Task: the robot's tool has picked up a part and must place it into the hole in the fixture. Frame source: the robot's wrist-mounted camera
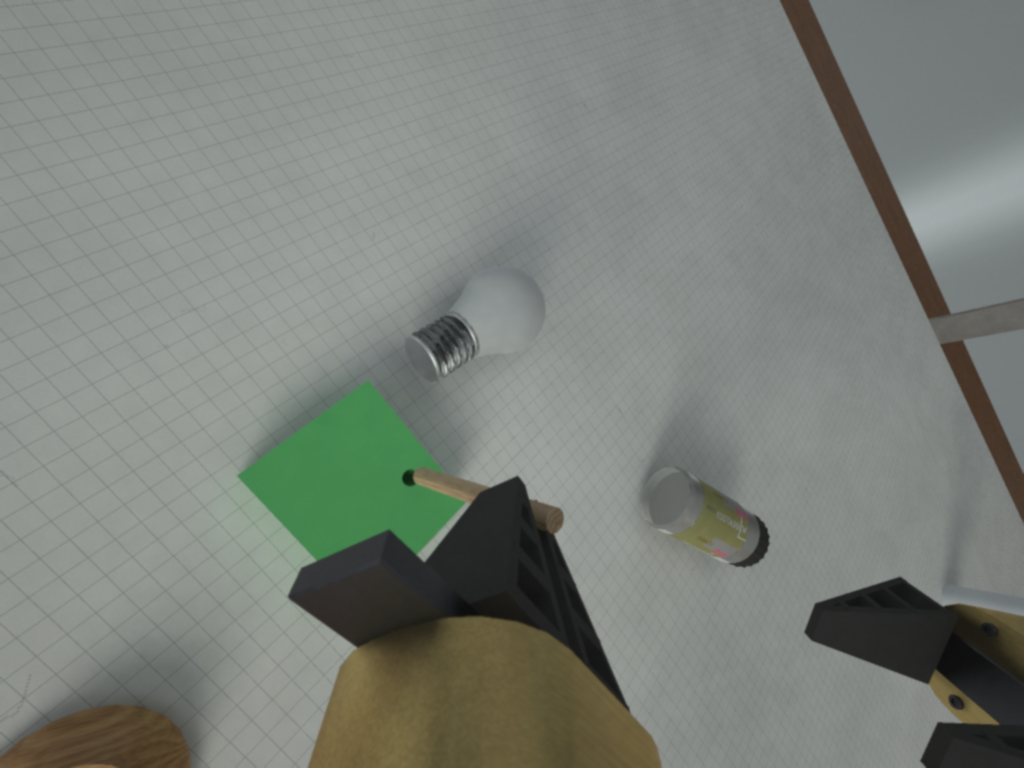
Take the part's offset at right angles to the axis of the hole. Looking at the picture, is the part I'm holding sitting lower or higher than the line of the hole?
higher
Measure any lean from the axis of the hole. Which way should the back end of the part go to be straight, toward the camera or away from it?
Toward the camera, by 11.6°.
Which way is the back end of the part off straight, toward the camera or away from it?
Away from the camera, by 11.6°.
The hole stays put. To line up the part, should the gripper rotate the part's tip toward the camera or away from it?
Rotate the tip 11.6° away from the camera.
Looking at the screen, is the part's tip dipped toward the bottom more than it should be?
No
